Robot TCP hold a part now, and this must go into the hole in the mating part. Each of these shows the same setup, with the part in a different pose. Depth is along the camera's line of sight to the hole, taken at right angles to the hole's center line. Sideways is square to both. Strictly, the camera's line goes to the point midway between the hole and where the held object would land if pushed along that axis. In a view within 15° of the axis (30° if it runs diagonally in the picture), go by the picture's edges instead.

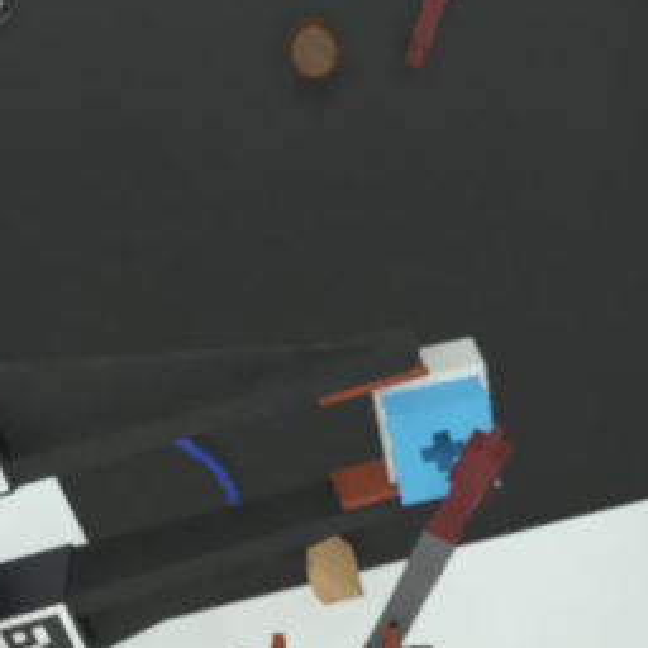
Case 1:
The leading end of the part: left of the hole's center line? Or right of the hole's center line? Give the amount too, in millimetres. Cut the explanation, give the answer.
8.3 mm right
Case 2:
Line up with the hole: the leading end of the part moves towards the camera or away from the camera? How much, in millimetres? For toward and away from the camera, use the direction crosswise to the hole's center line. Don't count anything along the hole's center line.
4.5 mm away
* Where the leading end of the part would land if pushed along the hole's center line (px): [480, 414]
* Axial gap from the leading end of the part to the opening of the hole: 10.8 mm

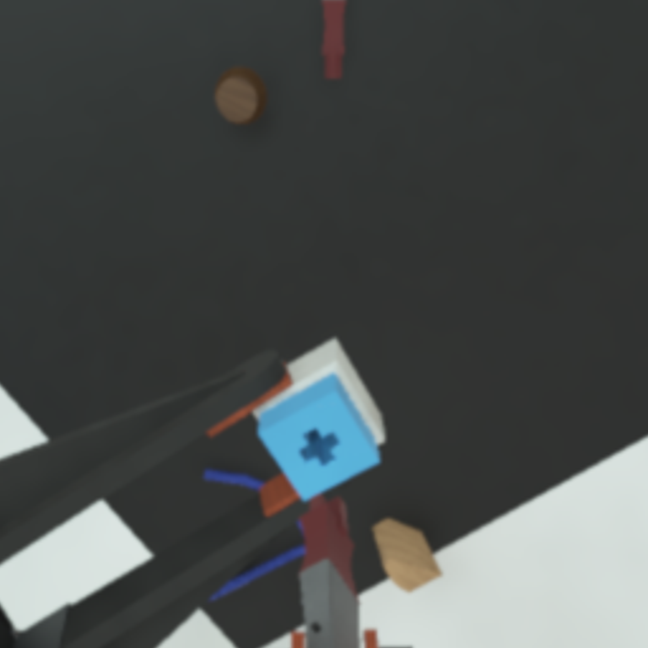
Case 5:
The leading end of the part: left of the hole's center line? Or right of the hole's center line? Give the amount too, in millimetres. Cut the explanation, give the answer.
0.8 mm right
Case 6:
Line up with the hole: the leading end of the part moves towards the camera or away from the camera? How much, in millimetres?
1.2 mm towards
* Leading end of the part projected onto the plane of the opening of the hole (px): [323, 453]
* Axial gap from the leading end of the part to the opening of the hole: 23.3 mm

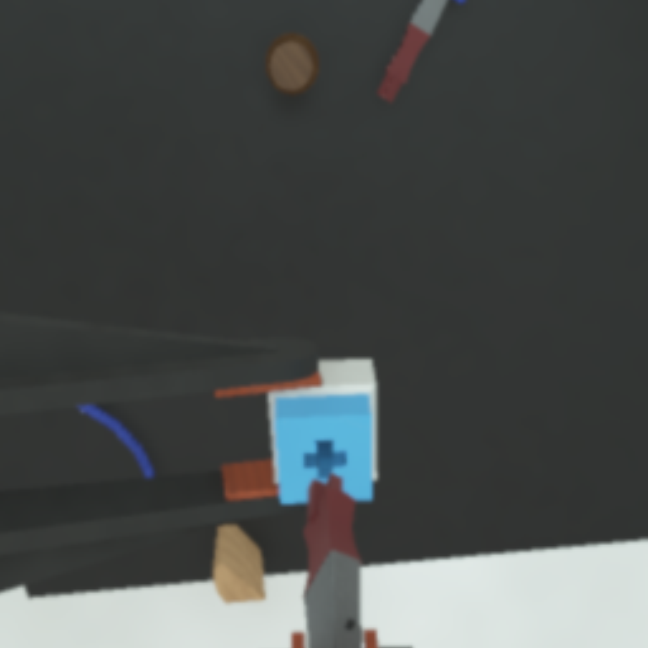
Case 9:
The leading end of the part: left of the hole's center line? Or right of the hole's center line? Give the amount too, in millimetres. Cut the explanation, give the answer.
0.4 mm right
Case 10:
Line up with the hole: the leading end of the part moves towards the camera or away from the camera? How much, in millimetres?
0.3 mm towards
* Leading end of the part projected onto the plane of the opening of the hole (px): [326, 461]
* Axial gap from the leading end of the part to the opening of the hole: 11.5 mm

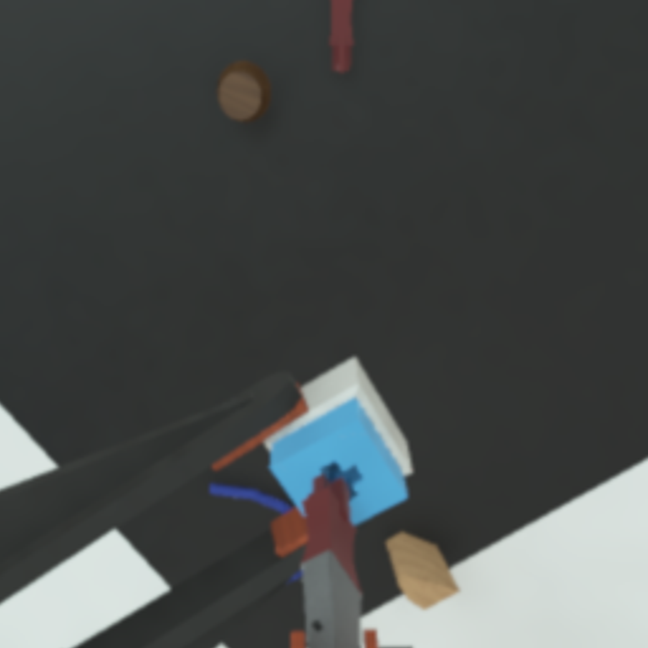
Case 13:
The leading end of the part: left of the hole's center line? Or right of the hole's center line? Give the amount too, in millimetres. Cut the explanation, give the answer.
2.2 mm left
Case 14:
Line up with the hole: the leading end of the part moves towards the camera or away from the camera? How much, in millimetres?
1.1 mm towards
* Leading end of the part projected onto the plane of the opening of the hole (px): [327, 489]
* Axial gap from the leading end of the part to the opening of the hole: 0.4 mm

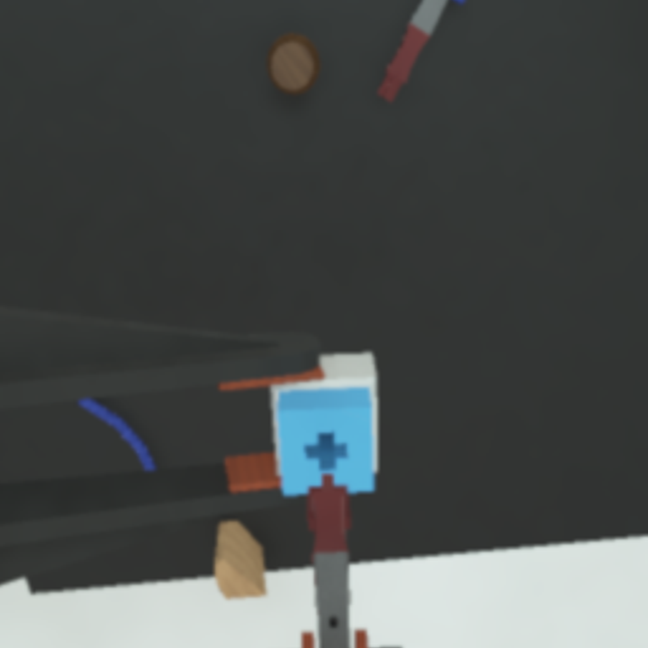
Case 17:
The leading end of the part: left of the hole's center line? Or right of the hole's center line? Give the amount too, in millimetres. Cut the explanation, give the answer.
0.0 mm
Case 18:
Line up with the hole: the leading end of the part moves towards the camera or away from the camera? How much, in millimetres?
0.0 mm
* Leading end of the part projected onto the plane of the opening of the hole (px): [326, 452]
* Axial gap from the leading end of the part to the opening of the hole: 15.6 mm

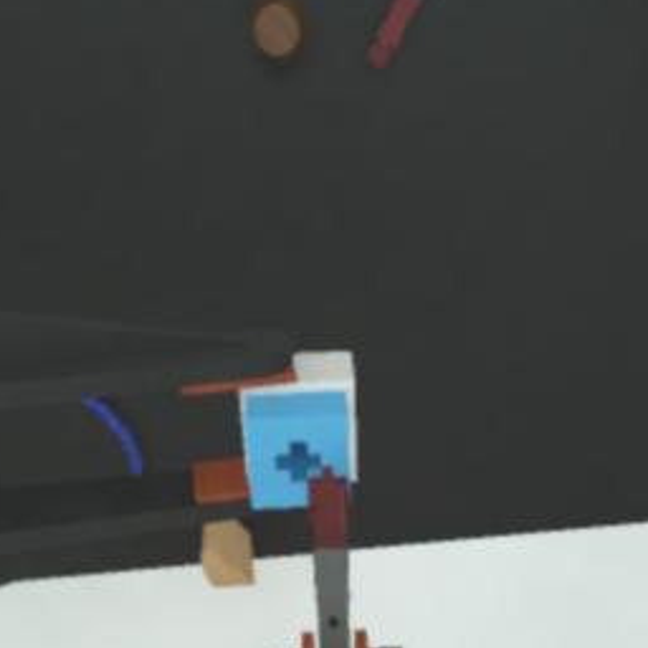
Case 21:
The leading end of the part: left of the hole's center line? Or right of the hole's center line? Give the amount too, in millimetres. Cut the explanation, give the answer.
5.1 mm right
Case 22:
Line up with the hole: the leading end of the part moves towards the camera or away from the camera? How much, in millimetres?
3.2 mm towards
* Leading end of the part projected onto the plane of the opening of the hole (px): [327, 478]
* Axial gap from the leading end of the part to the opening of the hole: 1.4 mm

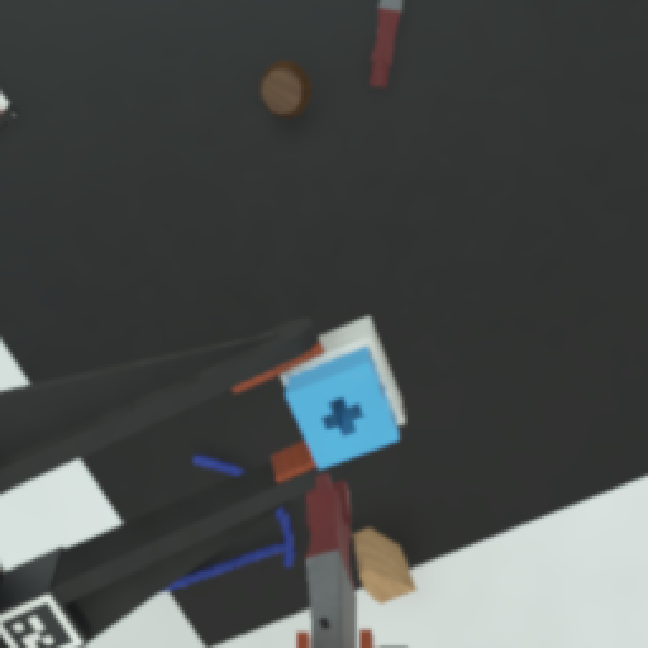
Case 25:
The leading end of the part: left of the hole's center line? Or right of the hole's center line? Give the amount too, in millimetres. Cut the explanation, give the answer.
2.7 mm left
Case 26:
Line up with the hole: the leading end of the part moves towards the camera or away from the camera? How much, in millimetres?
2.7 mm towards
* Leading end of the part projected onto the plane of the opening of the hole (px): [329, 429]
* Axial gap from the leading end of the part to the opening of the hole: 27.5 mm
